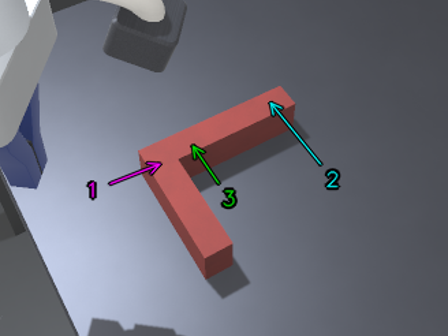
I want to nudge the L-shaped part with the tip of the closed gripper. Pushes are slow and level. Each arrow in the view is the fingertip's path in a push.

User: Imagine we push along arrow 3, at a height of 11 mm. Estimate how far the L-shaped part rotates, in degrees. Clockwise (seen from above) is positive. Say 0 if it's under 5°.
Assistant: 0
